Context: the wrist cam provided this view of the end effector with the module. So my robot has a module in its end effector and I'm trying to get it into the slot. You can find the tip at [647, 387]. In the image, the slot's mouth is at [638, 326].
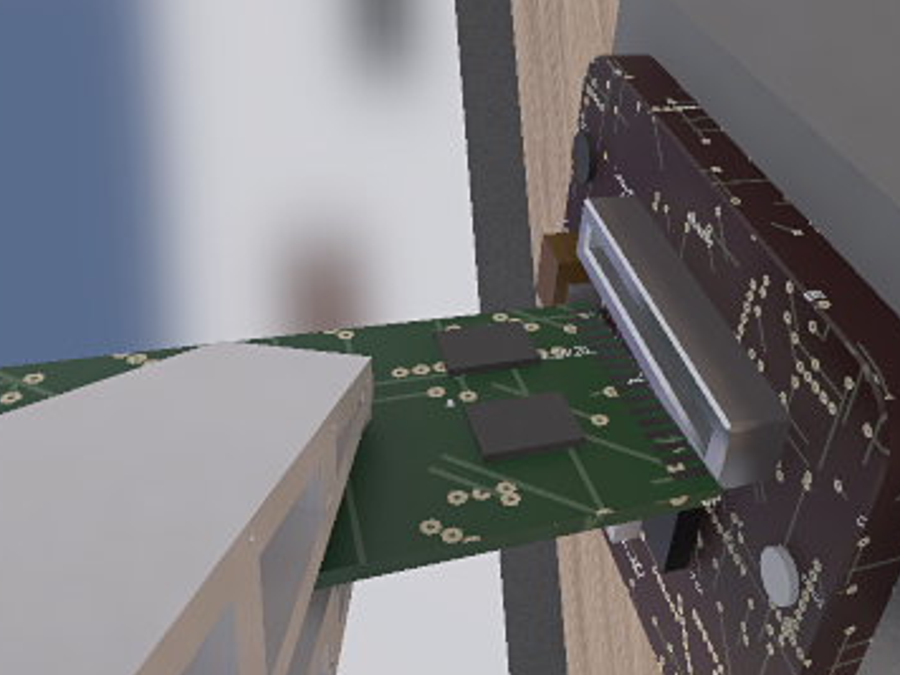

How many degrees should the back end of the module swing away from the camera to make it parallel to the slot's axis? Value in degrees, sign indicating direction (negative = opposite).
0
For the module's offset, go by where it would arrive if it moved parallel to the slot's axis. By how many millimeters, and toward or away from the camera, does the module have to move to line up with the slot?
5.2 mm away from the camera.
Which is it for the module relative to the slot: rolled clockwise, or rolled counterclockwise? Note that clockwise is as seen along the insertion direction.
counterclockwise
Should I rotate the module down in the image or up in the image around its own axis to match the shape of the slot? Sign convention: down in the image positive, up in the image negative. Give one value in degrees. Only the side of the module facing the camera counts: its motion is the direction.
8
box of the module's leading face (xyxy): [590, 301, 724, 502]
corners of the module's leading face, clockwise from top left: [591, 301], [724, 488], [721, 502], [590, 312]
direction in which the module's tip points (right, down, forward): [0.91, -0.06, 0.40]
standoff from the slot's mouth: 2.1 mm
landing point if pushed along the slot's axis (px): [665, 384]
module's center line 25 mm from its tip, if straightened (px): [405, 424]
